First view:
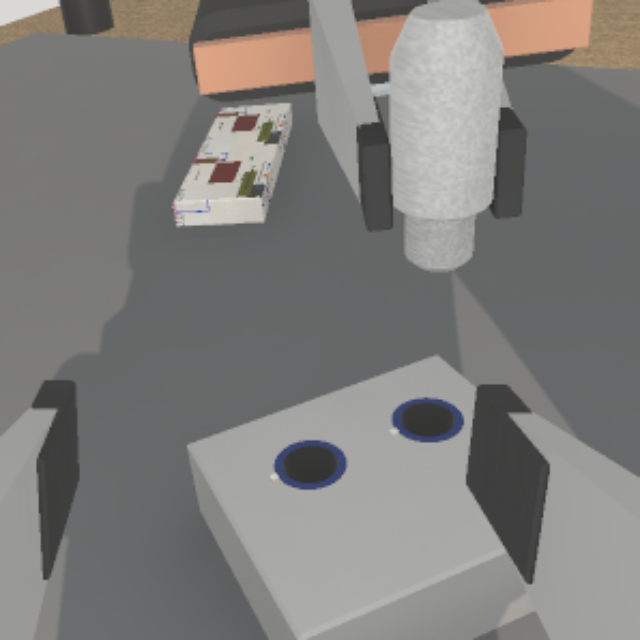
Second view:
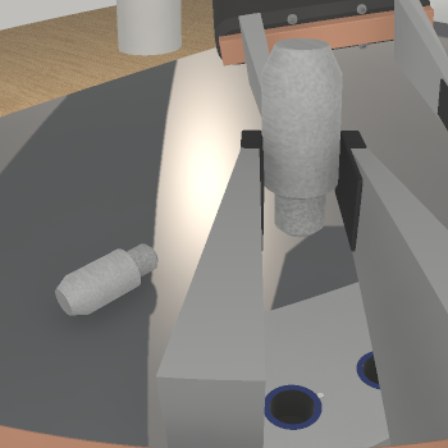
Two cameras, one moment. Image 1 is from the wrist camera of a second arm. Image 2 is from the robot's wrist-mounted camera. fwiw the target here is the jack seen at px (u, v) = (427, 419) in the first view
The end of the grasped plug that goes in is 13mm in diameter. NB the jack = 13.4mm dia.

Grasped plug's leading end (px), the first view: [438, 260]
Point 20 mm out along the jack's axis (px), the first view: [426, 354]
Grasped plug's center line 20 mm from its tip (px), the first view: [441, 167]
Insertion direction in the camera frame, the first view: [0.14, 0.84, 0.52]
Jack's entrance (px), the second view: [292, 406]
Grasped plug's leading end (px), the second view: [299, 227]
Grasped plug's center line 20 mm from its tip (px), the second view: [300, 158]
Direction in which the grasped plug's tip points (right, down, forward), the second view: [0.01, 0.95, 0.30]
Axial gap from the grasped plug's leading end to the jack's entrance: 54.5 mm
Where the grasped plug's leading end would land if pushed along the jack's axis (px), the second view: [289, 366]
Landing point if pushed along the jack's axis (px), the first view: [438, 465]

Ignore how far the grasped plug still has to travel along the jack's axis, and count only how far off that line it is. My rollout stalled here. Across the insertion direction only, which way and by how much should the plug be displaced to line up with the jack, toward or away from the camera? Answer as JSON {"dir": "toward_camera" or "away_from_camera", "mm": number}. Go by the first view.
{"dir": "away_from_camera", "mm": 16.5}

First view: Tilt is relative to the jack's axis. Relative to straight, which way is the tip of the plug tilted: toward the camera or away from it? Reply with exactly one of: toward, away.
away

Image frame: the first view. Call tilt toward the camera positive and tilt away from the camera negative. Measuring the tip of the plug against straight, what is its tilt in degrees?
-2°

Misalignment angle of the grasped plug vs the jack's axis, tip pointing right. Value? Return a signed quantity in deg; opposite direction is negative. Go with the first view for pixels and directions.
-2

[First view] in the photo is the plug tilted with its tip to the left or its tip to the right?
left
